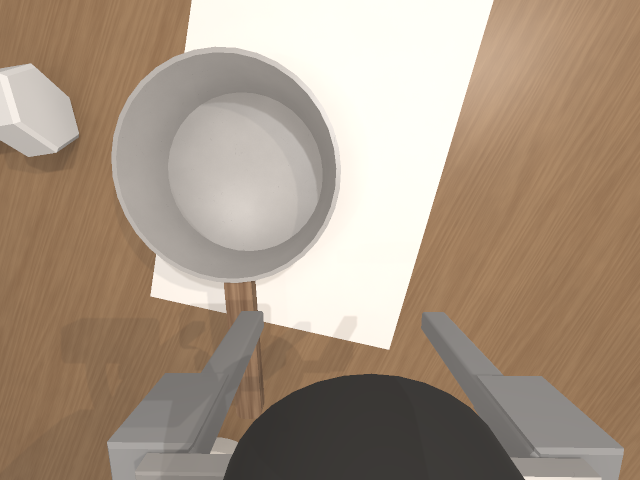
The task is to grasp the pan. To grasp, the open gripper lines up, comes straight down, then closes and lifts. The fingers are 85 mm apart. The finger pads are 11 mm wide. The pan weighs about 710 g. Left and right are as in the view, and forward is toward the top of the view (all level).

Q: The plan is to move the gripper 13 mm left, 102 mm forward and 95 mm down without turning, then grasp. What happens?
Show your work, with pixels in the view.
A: Open fingertips: (266, 146) and (373, 146)
Their height above the table: 35 mm
Way in: clear.
The fingers overlap it by 24 mm from their tips.
Width at the pads: 11 mm
Once gripped, the pads press on it about 15° from head-on.
Weight: about 710 g
Center of mass: (240, 183), 82 mm horizontally from the middle of where it's gripped
That's more twist than the pads can resist.
Answer: It swings in the fingers, since they grip too far from its center of mass.
